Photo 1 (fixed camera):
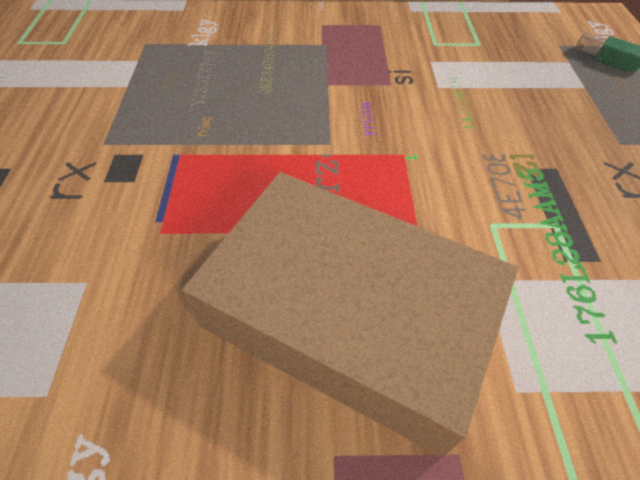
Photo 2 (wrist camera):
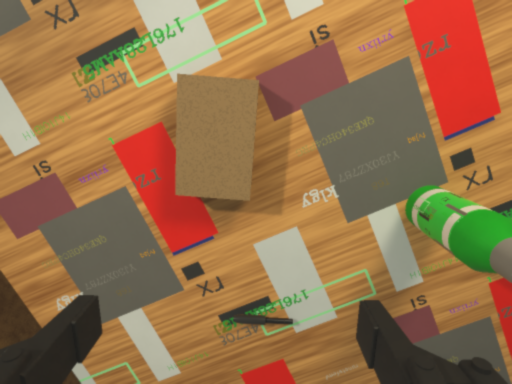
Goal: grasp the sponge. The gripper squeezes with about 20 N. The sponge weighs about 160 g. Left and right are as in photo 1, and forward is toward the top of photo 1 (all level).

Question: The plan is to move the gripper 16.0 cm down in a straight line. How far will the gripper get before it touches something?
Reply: All the way
